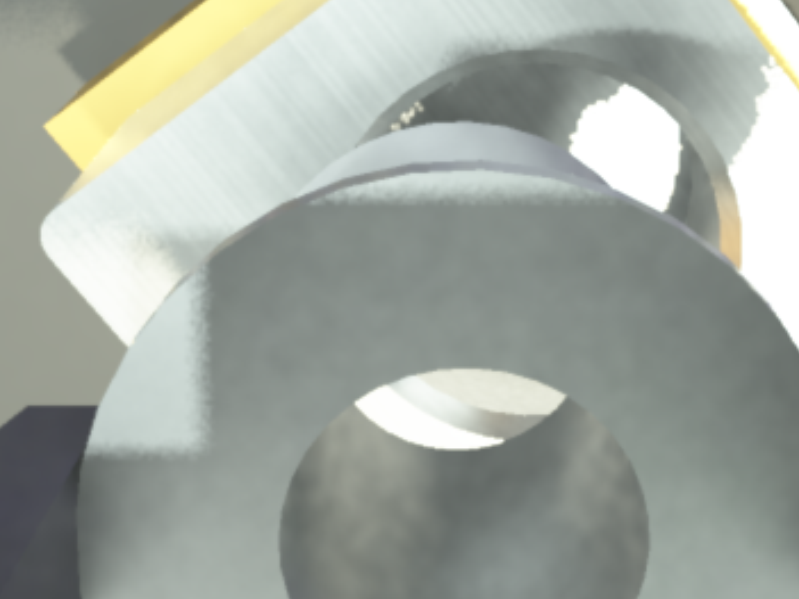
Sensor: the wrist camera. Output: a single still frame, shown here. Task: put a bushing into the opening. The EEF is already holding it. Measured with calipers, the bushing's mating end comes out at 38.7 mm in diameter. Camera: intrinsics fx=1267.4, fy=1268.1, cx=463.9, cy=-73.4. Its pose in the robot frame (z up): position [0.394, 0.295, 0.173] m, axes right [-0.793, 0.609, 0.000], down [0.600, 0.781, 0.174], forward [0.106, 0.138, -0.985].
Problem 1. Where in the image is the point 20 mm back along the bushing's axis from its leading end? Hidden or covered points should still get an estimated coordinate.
(461, 440)
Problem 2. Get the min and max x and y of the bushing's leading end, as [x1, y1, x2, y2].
[250, 122, 665, 515]
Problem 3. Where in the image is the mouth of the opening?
(534, 251)
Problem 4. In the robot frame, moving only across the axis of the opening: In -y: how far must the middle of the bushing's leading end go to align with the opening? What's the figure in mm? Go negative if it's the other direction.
-4.4
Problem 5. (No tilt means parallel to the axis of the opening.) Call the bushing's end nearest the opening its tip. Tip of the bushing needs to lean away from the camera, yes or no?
No
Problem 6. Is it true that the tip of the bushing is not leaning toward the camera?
Yes
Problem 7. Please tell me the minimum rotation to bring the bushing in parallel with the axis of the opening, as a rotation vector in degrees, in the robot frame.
[-1, 2, 0]
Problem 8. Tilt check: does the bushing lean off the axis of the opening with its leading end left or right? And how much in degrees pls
1 degree left
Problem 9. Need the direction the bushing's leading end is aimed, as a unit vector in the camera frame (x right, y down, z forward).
[-0.02, -0.14, 0.99]
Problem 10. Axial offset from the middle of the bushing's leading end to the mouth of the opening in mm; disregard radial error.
14.6 mm
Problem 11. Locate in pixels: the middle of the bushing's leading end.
(458, 323)
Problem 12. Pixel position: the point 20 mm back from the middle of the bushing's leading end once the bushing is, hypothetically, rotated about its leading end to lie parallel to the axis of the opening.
(457, 448)
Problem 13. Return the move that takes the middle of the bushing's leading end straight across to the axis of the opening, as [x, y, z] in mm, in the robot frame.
[-6.5, 4.4, 0.0]
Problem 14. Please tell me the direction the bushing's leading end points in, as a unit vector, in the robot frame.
[0.03, 0.01, -1.00]
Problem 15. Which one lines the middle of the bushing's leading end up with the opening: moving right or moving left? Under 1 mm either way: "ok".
right
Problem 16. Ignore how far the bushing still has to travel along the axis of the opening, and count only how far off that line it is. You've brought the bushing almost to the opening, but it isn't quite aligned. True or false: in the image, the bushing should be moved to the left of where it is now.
False
